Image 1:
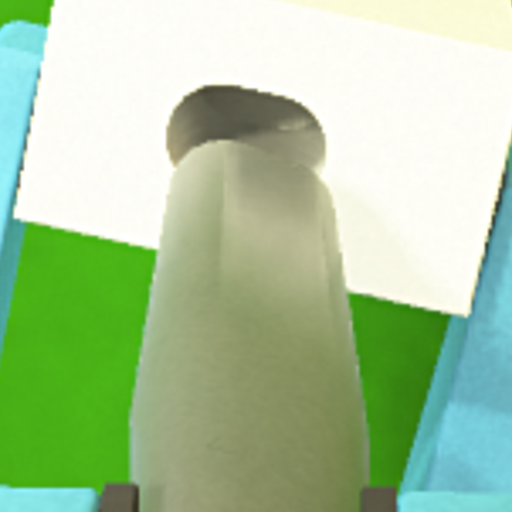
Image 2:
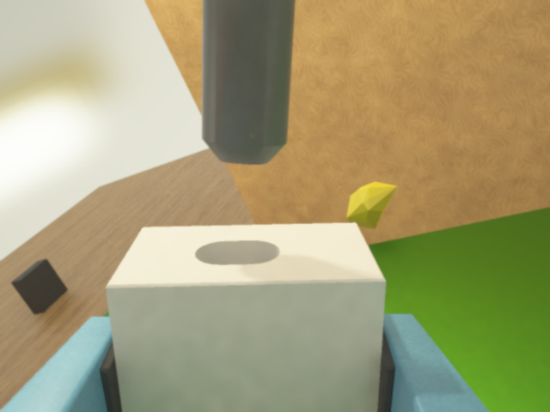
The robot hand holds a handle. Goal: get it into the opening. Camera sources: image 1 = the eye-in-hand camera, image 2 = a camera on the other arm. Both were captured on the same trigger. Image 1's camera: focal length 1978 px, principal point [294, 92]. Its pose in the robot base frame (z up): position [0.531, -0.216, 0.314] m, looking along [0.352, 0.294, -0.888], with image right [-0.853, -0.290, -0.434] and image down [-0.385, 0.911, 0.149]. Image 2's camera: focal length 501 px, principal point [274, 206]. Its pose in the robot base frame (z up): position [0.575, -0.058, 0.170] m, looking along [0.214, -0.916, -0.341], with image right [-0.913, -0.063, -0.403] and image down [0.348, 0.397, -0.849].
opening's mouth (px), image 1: [246, 144]
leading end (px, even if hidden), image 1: [251, 195]
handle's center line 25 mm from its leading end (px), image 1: [250, 272]
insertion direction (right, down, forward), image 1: [0.05, -0.21, 0.98]
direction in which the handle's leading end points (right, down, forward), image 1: [-0.02, -0.21, 0.98]
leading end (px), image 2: [243, 160]
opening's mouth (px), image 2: [237, 252]
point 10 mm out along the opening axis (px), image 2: [235, 205]
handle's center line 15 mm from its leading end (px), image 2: [246, 80]
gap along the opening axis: 19.1 mm
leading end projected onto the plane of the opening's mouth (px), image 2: [246, 251]
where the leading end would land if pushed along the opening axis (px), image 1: [263, 147]

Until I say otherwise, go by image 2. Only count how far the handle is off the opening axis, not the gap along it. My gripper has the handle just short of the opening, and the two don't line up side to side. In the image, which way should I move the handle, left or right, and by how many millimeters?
Left, 1.9 mm

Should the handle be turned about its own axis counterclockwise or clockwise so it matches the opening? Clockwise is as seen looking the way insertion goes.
counterclockwise
